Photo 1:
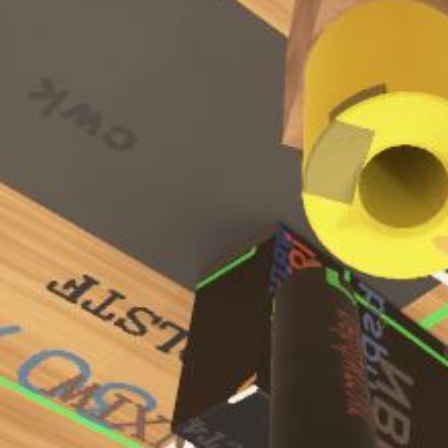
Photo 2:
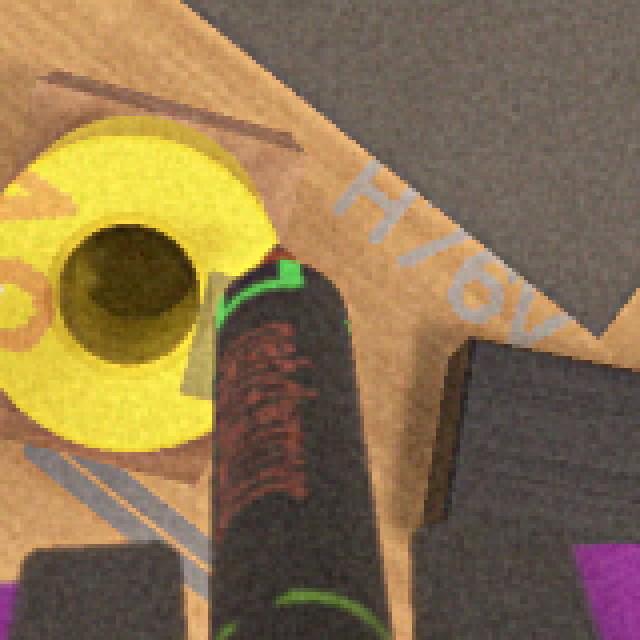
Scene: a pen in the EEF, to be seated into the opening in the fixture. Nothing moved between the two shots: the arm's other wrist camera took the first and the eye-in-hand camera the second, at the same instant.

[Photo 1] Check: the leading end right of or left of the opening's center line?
left

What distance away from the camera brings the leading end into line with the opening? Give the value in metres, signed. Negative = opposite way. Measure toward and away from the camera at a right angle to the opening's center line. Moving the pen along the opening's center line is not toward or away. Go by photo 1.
-0.0035

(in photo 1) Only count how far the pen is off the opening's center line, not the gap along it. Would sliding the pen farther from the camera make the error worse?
Yes

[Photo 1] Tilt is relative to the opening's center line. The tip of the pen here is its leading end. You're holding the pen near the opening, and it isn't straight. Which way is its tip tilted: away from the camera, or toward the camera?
away

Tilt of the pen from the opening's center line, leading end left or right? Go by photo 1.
left

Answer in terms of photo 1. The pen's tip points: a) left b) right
a
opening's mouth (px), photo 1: (404, 190)
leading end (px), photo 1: (312, 262)
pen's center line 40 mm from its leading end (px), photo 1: (320, 399)
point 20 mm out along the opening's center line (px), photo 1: (413, 276)
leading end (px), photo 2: (277, 250)
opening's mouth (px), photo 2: (129, 296)
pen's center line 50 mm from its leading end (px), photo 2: (296, 560)
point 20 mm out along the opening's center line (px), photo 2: (121, 334)
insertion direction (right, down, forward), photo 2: [-0.08, -0.22, 0.97]
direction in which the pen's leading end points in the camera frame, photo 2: [-0.06, -0.41, 0.91]
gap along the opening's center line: 0.0092 m
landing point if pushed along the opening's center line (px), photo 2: (272, 237)
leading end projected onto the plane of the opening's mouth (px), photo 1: (312, 223)
